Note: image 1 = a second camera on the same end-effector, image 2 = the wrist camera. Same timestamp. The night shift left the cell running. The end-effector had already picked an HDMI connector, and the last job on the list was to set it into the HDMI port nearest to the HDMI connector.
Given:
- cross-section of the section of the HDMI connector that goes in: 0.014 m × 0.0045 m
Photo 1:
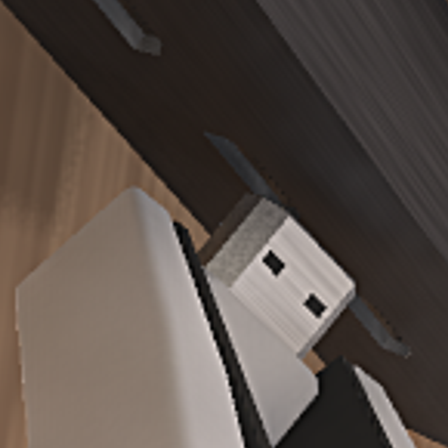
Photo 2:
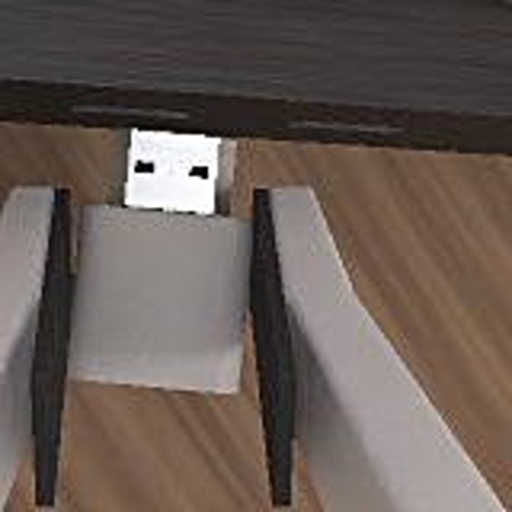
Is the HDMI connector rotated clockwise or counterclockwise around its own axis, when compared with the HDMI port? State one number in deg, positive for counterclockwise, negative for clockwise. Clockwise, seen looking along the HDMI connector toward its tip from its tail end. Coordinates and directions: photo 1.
16
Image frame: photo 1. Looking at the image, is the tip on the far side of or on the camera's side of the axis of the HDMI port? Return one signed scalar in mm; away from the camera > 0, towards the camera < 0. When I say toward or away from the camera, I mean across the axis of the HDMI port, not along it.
-1.5
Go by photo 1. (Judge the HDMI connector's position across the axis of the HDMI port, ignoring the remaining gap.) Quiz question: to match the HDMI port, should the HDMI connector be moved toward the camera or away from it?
Away from it
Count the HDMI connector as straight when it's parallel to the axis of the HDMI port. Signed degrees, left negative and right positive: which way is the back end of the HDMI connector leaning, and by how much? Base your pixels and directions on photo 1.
-5°
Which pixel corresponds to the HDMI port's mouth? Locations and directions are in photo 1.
(258, 180)
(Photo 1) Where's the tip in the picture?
(309, 243)
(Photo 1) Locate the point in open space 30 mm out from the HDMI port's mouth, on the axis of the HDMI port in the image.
(76, 445)
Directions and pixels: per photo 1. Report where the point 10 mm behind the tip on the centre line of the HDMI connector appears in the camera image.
(240, 327)
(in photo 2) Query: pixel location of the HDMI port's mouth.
(134, 111)
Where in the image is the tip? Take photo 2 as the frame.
(175, 132)
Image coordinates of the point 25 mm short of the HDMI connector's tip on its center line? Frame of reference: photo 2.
(154, 352)
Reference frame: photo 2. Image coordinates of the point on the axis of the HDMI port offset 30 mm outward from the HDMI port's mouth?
(124, 369)
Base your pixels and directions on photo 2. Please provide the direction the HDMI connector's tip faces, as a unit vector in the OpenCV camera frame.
[0.10, -0.99, 0.04]
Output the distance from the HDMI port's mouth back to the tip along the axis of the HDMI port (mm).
2.9 mm
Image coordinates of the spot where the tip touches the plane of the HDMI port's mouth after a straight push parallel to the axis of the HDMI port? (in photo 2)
(176, 107)
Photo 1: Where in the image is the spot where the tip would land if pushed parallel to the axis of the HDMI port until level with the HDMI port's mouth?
(326, 217)
